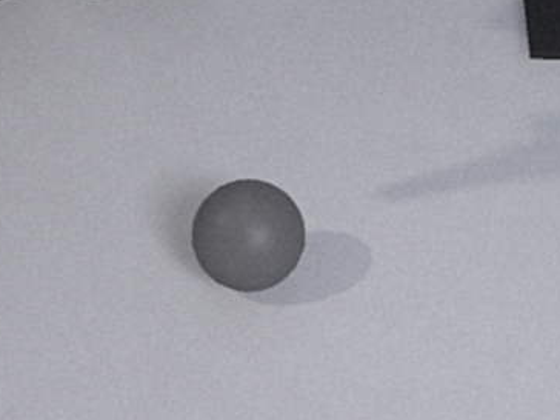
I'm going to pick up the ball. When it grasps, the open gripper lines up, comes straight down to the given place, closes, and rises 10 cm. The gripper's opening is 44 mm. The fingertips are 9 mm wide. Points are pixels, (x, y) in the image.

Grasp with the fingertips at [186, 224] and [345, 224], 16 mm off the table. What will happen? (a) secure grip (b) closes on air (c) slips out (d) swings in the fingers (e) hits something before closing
a
